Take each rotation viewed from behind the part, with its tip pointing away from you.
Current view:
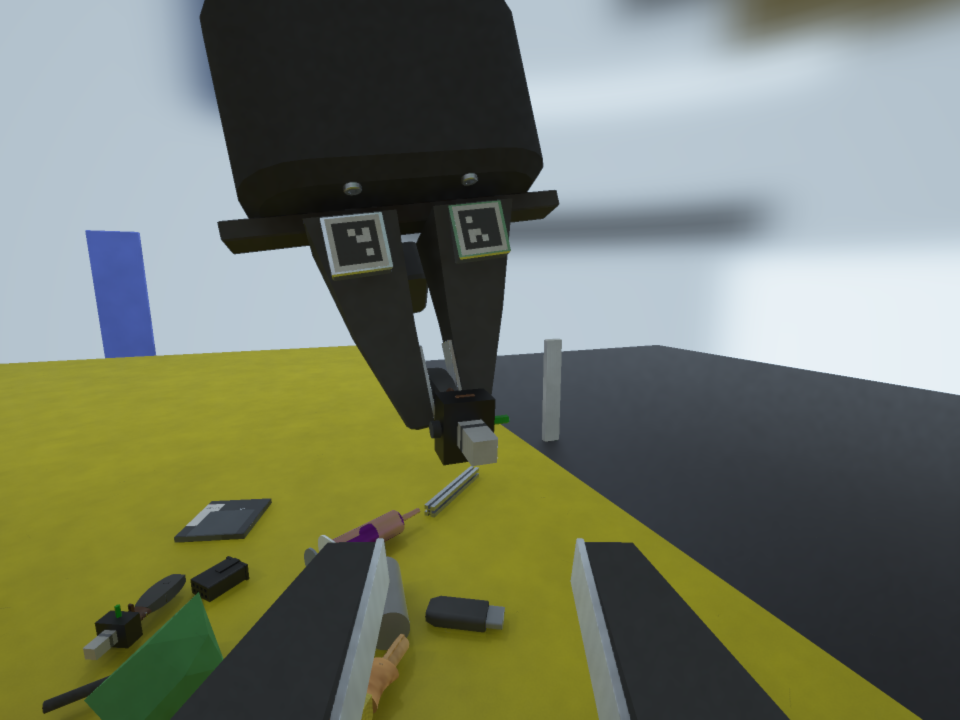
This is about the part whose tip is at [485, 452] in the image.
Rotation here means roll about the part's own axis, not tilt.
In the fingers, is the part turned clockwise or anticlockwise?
anticlockwise
